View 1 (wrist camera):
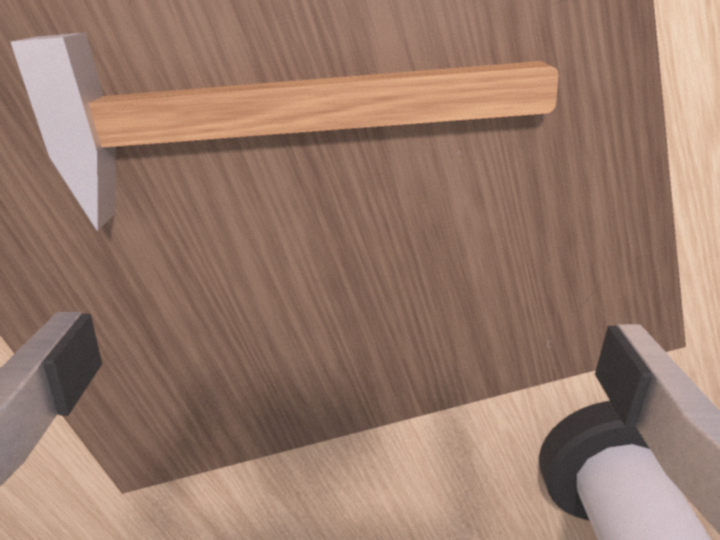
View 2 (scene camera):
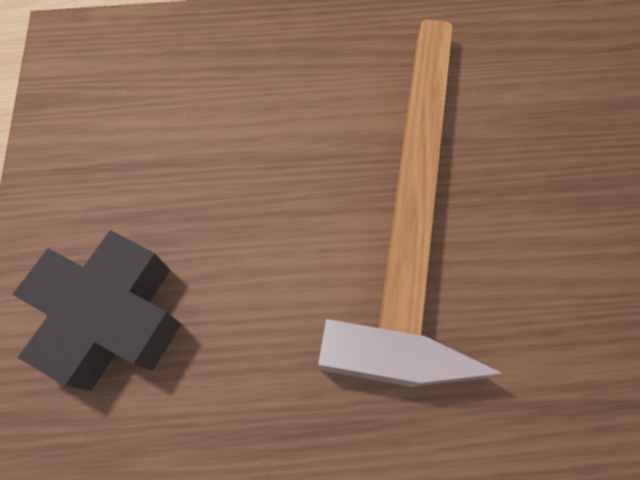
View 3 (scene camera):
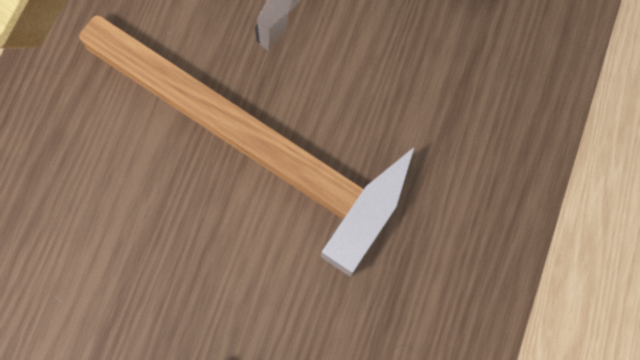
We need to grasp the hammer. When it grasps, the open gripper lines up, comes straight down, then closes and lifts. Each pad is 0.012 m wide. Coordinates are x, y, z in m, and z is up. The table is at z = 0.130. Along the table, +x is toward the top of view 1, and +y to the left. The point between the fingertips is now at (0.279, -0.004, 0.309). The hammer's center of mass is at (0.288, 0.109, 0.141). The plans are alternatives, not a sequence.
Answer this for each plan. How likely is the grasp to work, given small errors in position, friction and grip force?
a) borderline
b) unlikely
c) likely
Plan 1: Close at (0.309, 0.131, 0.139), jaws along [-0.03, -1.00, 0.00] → c
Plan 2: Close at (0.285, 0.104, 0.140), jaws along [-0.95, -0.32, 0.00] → c
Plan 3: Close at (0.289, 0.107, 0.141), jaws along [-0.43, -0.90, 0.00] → c
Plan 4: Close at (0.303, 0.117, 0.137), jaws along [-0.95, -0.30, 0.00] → c
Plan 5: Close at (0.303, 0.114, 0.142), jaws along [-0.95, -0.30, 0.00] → c
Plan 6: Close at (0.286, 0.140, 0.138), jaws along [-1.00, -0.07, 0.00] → b
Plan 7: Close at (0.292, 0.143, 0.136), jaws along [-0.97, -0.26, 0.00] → b
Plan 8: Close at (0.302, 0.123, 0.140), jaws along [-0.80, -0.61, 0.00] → c
